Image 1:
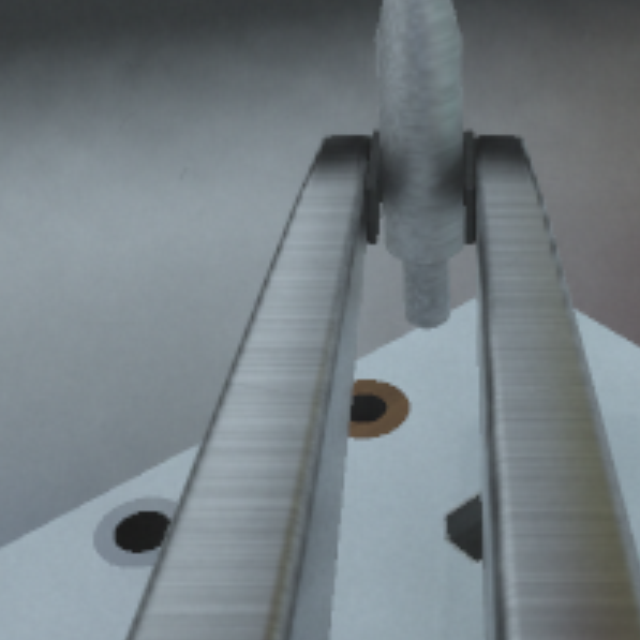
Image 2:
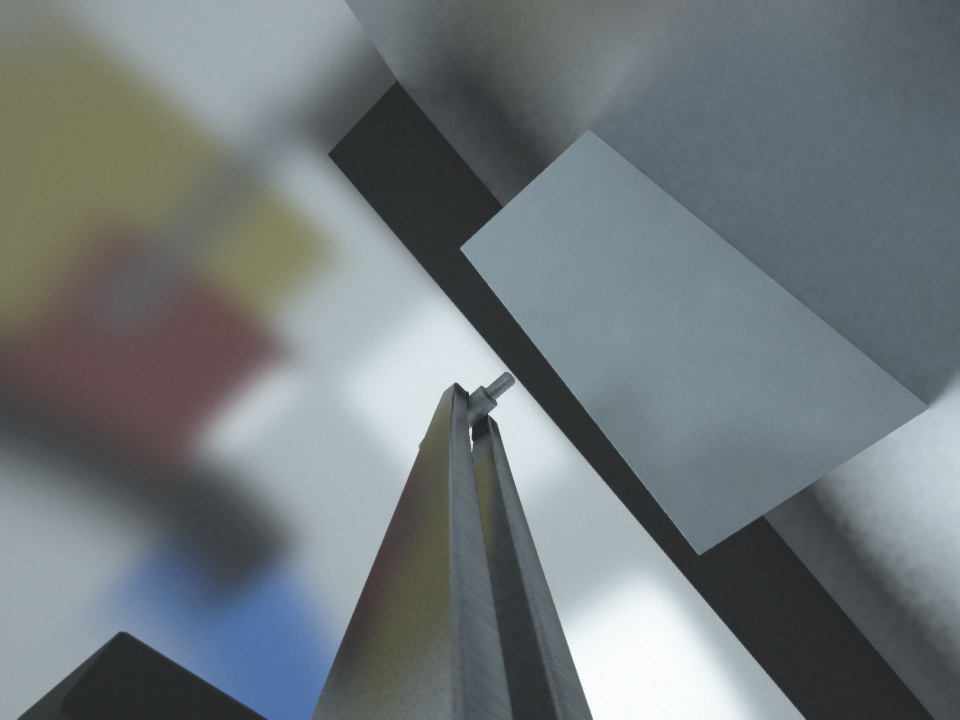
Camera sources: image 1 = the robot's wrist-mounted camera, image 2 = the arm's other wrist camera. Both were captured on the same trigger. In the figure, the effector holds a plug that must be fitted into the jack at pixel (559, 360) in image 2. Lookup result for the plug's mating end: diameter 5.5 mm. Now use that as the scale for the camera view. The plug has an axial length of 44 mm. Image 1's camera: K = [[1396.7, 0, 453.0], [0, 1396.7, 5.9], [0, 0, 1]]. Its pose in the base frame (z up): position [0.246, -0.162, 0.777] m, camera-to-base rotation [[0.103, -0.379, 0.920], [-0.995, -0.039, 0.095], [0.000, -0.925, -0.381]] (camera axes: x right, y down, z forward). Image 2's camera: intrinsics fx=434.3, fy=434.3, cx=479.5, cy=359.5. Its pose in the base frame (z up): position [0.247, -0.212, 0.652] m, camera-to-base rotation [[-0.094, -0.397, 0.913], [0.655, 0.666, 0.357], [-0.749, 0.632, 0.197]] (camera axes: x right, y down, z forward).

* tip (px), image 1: (427, 319)
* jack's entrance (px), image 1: (364, 408)
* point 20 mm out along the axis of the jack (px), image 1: (360, 274)
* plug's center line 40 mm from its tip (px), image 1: (417, 13)
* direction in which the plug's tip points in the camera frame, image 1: [0.02, 0.92, 0.38]
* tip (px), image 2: (511, 376)
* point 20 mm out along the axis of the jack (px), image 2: (517, 393)
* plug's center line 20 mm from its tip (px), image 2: (470, 411)
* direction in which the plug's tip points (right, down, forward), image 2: [0.74, -0.65, -0.20]
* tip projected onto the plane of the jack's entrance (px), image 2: (546, 347)
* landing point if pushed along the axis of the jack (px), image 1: (428, 429)
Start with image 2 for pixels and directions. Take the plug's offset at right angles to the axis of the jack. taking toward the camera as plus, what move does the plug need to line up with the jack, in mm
-6.7 mm
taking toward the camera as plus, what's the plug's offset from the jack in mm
+6.7 mm
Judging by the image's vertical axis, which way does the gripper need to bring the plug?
Down
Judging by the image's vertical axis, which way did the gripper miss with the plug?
Up
